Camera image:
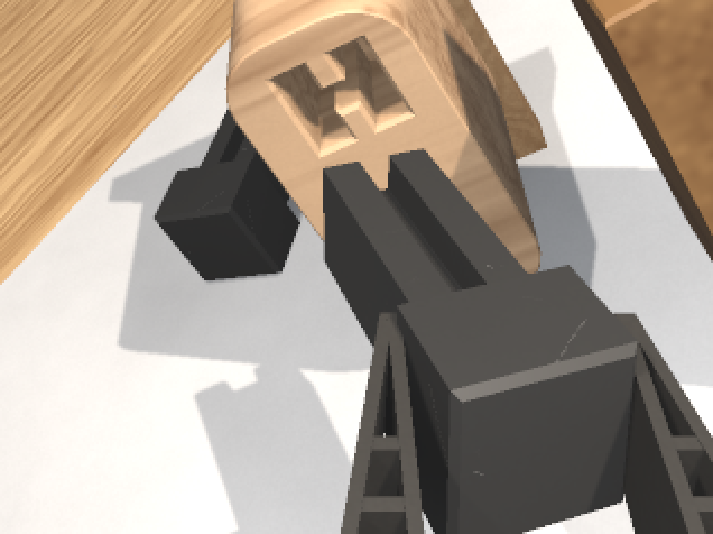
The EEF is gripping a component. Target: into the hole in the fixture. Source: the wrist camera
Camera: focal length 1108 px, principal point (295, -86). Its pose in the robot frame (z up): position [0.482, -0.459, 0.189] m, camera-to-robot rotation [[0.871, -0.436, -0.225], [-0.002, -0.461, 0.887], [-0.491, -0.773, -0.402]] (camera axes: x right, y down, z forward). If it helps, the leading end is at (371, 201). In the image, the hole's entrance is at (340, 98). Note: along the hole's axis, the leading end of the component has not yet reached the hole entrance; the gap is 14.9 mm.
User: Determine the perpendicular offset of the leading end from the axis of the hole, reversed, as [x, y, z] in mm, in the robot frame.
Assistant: [0.5, 0.0, 10.2]

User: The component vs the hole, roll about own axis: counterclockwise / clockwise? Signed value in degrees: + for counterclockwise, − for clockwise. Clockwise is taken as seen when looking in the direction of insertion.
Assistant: -29

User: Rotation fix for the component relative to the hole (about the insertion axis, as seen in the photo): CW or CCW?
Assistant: CCW

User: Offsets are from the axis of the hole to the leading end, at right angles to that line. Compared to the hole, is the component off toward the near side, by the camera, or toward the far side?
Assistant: Toward the far side, 9.4 mm.

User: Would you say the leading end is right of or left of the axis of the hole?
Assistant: Right

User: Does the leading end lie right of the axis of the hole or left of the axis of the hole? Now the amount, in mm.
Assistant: Right, 3.8 mm

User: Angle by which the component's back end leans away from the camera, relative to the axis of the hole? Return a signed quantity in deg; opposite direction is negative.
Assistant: -8

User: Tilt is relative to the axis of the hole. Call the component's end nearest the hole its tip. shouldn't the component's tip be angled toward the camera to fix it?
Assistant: yes

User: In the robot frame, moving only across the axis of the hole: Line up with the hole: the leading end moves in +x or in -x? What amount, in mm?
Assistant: +x, 0.5 mm

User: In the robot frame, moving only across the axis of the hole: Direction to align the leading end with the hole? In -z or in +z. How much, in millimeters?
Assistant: +z, 10.2 mm

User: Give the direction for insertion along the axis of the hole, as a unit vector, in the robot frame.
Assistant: [0.00, 1.00, 0.00]

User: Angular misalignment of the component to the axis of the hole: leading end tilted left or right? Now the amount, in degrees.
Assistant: Left, 18°

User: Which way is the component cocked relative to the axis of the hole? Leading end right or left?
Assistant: Left

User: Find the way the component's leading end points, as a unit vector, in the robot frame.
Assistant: [-0.34, 0.94, 0.02]
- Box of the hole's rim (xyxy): [276, 40, 404, 153]
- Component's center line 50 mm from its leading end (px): (527, 428)
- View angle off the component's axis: 39°
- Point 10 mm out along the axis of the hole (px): (343, 136)
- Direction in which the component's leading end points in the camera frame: [-0.31, -0.30, 0.90]
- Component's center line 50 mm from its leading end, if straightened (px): (397, 492)
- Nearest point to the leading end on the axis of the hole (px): (344, 156)
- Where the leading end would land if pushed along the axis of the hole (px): (366, 141)
